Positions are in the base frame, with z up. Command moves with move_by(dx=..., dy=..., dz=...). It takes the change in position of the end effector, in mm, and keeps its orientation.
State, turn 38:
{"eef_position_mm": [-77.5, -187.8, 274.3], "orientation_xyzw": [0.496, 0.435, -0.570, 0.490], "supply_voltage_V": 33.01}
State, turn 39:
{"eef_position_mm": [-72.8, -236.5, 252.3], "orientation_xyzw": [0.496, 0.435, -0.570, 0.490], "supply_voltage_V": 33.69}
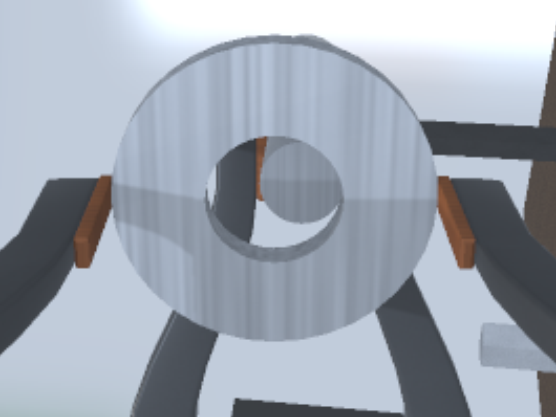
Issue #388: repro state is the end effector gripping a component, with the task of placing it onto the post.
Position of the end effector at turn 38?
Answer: [-77.5, -187.8, 274.3]
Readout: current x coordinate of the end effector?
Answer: -72.8
